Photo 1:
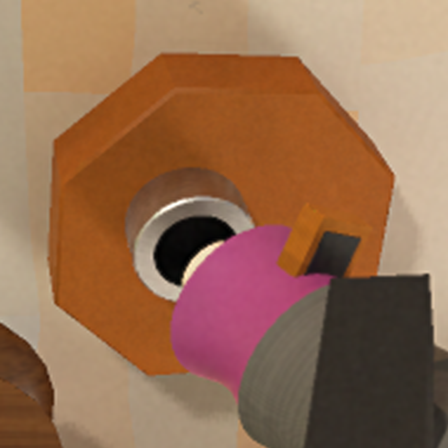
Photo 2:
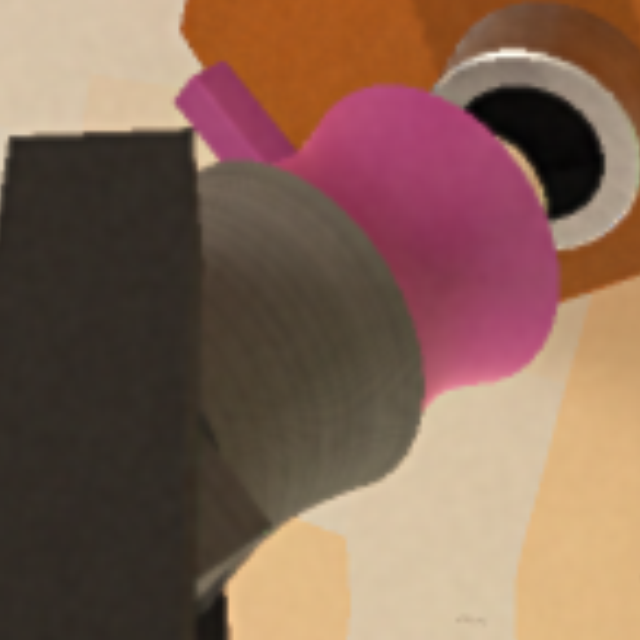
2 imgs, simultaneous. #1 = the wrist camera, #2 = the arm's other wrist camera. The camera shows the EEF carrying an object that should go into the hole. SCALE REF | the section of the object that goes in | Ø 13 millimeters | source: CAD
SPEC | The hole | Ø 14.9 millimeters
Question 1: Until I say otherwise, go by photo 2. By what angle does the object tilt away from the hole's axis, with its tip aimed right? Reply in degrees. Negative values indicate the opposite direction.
+21

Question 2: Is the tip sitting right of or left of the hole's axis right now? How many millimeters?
1.4 mm left

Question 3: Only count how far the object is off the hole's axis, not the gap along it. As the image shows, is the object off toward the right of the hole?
No
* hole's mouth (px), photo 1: (196, 252)
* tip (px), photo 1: (214, 274)
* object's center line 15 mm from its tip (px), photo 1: (265, 318)
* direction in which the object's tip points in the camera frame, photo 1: [-0.67, -0.40, 0.63]
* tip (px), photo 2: (490, 194)
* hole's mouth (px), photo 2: (527, 154)
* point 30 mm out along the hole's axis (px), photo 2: (442, 332)
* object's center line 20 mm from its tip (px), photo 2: (354, 281)
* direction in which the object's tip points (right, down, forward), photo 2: [0.67, -0.27, 0.69]
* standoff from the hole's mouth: 7.8 mm
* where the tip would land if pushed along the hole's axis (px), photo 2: (511, 152)
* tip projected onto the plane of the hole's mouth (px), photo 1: (205, 249)

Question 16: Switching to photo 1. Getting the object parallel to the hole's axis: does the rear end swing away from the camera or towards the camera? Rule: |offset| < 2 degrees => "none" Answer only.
towards

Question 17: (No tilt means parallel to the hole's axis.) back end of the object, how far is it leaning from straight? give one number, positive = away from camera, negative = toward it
+6°
